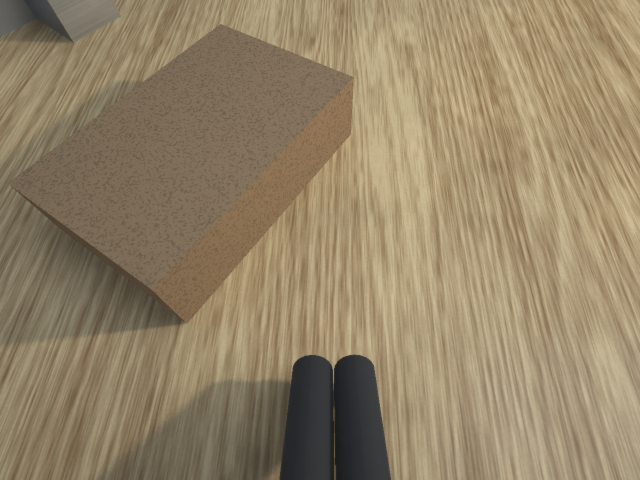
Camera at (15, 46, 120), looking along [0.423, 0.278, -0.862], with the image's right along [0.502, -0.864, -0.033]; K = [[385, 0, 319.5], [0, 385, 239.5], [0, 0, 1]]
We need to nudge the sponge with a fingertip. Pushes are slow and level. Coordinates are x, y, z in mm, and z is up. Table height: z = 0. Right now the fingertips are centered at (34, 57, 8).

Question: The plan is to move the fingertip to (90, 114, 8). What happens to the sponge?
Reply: It slides, and turns counterclockwise by about 15° (seen from above).

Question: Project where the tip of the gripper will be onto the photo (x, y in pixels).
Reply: (274, 165)

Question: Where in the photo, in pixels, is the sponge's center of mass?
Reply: (205, 154)
